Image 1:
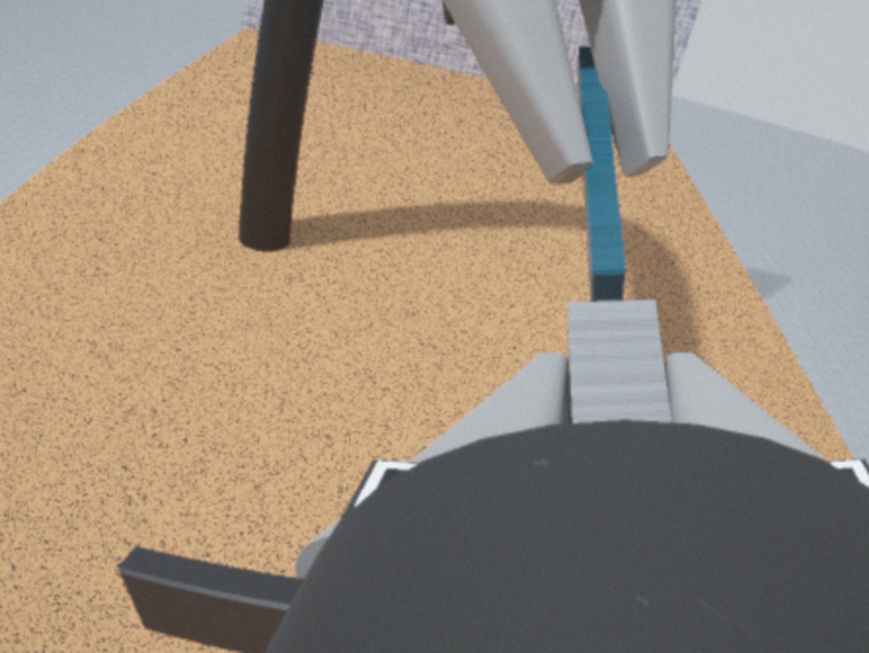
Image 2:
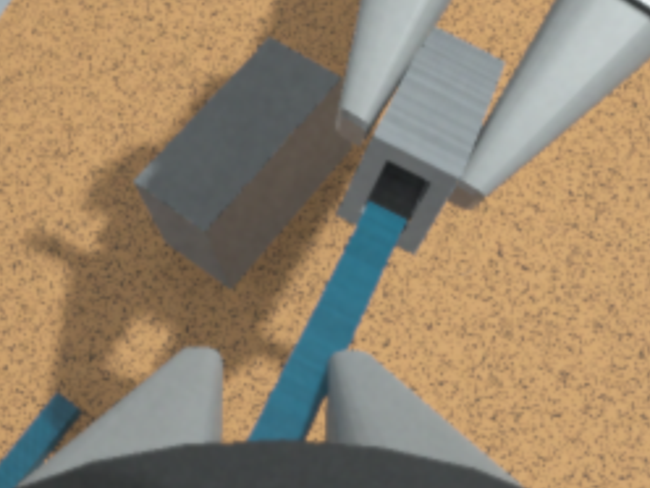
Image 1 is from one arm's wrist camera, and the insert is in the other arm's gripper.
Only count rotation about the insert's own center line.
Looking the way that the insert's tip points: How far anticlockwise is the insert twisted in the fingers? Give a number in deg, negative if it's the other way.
-15

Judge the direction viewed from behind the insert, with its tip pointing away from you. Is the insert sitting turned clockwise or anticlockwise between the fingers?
clockwise

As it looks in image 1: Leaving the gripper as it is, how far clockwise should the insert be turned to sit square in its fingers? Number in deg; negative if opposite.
15

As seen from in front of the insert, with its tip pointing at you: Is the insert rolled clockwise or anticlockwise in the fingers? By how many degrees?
15° anticlockwise
